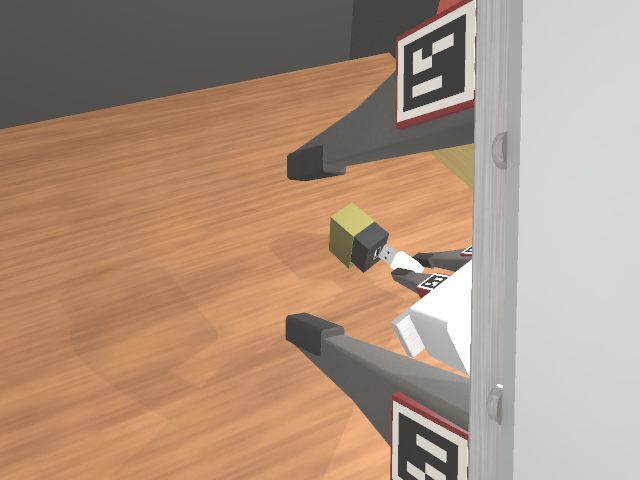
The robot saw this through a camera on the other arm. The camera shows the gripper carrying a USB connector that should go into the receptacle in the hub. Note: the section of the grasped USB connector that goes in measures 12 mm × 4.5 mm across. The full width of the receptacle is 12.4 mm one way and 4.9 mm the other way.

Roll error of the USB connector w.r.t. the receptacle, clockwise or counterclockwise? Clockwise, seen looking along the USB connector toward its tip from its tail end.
Clockwise

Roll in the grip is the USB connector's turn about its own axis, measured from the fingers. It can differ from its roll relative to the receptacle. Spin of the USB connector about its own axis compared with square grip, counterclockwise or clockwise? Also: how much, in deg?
Can't tell exactly from this view: probably between 50 degrees clockwise and 19 degrees clockwise. I'd look again from closer, or from another side.

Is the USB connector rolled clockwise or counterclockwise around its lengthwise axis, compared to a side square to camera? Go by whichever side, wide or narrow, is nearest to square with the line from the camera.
Counterclockwise

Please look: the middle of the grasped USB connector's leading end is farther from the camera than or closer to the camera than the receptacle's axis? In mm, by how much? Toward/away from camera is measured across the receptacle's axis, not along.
Unclear from this view: probably between 11.0 mm closer and 0.0 mm. I'd look again from closer, or from another side.

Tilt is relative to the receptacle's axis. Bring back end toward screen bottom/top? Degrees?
Toward screen bottom, 6°
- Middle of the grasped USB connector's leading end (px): [382, 250]
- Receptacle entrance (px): [377, 253]
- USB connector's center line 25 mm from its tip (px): [409, 268]
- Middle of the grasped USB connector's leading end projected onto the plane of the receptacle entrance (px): [379, 248]
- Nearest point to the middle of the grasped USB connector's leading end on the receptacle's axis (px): [379, 255]
